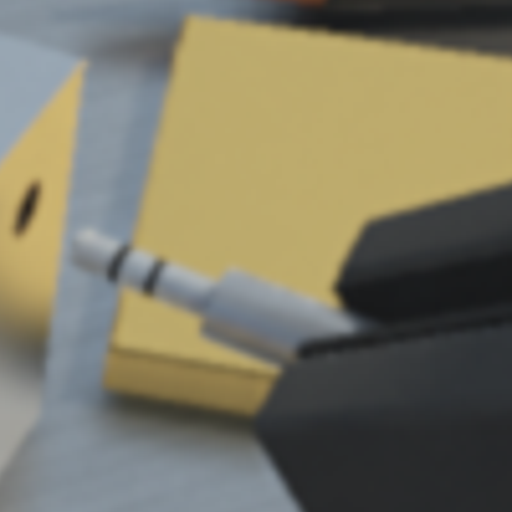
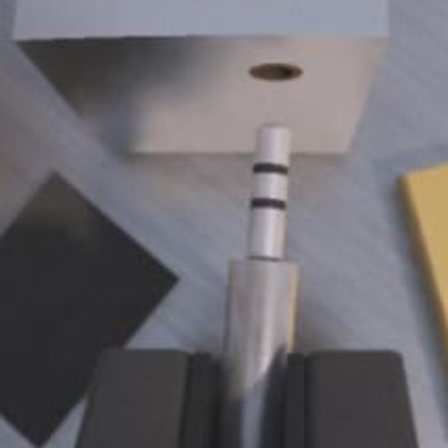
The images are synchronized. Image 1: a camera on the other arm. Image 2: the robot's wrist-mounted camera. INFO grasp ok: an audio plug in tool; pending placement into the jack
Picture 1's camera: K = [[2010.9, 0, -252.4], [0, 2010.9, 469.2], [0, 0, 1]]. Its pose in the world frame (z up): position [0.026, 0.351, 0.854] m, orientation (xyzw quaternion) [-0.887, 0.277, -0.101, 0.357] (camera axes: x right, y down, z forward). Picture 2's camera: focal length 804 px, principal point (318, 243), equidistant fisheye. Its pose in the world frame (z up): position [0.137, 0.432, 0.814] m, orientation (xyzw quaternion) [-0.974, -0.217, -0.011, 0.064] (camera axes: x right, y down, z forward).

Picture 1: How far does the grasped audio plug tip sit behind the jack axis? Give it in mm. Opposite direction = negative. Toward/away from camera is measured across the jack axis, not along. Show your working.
Picture 1: tip at (75, 246), jack at (26, 209)
Picture 2: tip at (273, 126), jack at (275, 72)
Let g be the gap along the axis, d the offset away from picture 1's camera, and s the offset downward in picture 1
s ≈ 1.7 mm
In picture 1 it looks 5.2 mm out along the axis: 0.96 g + 0.29 d = 5.2
In picture 2 it looks -0.1 mm across the axis (right is positive): 0.76 d - 0.65 s = -0.1
Solving: g = 5.0 mm, d = 1.3 mm
Final answer: 1.3
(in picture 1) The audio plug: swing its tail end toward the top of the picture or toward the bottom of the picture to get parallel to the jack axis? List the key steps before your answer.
Tip at (75, 246)
20 mm back along its center line: (281, 328)
If it were straight, that would be at (286, 319)
The difference has a component of 9.9 px toward the bottom of the picture
At about 11.68 px/mm, that's 9.9 / 11.68 = 0.8 mm
Its tail end leans asin(0.8 / 20) = 2° that way, so its tip points toward the top of the picture
Final answer: up
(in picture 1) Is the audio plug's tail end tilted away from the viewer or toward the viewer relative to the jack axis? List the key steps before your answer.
If it were straight, the audio plug would be seen about 75° from end-on
It's seen about 72° from end-on
Its tail end leans 75 - 72 = 3° toward the viewer, so its tip points away from the viewer
Final answer: toward
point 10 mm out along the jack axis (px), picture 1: (129, 244)
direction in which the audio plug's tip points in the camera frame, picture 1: [-0.83, -0.40, 0.40]
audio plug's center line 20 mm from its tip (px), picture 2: (259, 324)
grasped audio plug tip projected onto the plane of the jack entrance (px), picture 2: (274, 79)
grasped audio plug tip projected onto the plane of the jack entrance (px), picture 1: (24, 228)
